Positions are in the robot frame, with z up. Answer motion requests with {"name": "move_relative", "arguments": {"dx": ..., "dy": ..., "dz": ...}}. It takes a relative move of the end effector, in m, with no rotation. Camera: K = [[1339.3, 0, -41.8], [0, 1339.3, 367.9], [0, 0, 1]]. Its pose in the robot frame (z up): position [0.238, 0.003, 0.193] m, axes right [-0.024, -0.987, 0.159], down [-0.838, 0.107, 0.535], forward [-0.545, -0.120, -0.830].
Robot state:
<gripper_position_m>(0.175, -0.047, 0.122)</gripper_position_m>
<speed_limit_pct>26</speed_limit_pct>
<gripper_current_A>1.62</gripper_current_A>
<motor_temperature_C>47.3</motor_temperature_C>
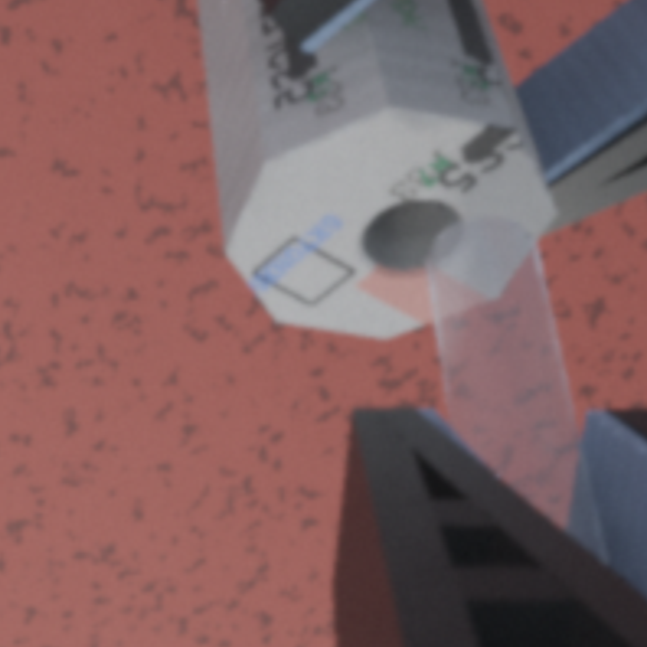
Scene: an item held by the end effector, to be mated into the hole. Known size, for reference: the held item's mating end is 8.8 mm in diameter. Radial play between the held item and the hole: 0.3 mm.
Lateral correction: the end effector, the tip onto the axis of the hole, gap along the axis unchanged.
{"name": "move_relative", "arguments": {"dx": -0.008, "dy": 0.002, "dz": -0.003}}

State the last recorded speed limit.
26%
